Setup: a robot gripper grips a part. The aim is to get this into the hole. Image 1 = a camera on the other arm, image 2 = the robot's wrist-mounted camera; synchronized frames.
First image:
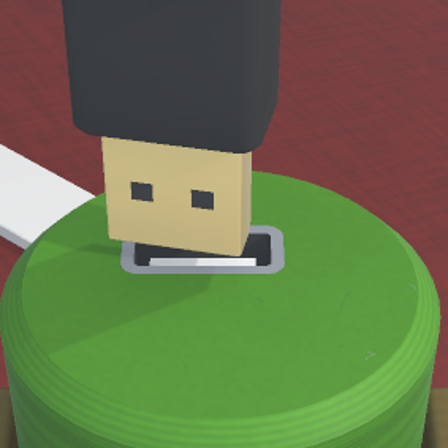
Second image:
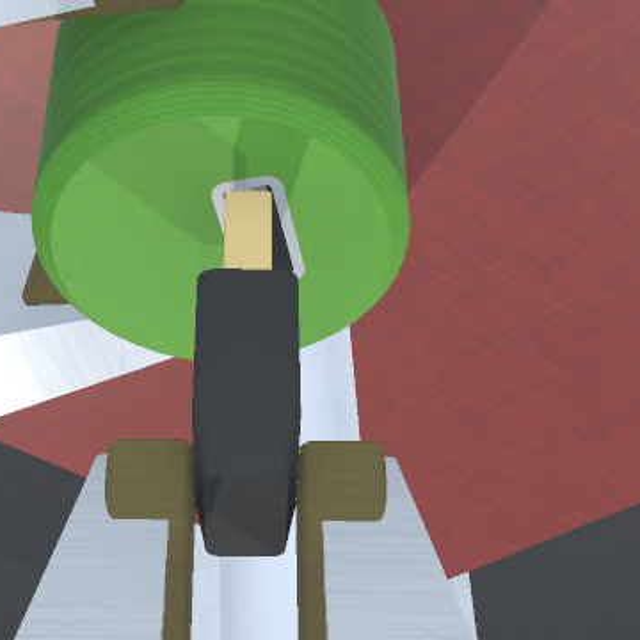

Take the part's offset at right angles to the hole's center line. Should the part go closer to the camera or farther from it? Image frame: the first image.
Farther

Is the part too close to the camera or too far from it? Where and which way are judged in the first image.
Too close

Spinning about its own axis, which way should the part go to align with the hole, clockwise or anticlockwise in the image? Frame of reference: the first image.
It should go anticlockwise.

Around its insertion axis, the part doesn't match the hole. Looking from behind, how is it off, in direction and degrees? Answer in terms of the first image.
Clockwise by 13°

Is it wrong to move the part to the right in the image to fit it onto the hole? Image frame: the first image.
No
